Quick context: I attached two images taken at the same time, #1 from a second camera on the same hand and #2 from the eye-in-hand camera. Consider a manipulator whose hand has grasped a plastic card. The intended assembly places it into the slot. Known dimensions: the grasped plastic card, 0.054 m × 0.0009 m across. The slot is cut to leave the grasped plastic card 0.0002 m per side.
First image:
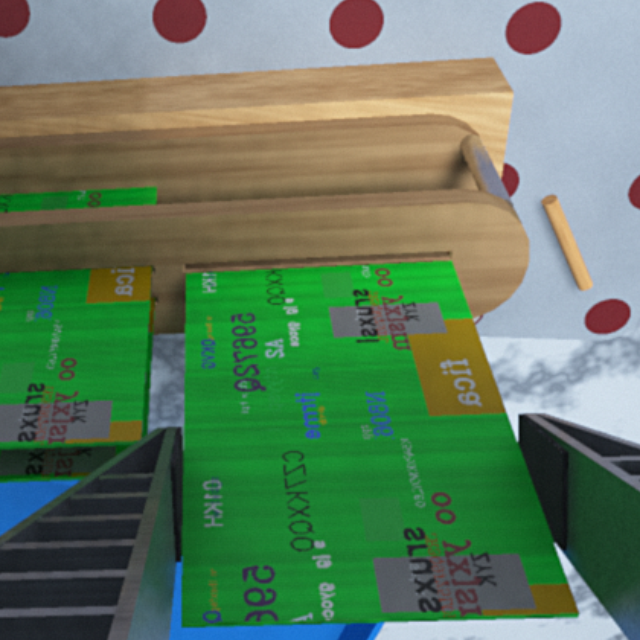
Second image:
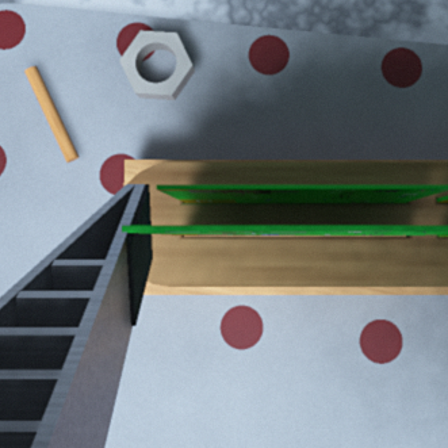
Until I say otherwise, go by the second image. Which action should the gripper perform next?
It's lined up and straight, so slide it straight in.
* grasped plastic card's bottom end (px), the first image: (318, 268)
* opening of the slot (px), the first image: (316, 261)
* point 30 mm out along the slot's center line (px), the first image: (331, 353)
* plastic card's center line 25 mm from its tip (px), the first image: (330, 344)
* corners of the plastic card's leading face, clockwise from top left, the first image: (193, 272), (444, 260), (444, 264), (193, 276)
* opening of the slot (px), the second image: (295, 233)
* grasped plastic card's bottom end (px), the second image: (295, 233)
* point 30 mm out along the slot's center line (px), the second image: (300, 232)
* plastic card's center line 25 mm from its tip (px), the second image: (299, 232)
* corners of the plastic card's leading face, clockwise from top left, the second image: (187, 231), (404, 231), (404, 235), (187, 235)
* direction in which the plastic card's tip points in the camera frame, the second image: [0.00, 0.16, 0.99]
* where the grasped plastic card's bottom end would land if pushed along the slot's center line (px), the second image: (295, 233)
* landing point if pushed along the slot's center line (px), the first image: (316, 261)
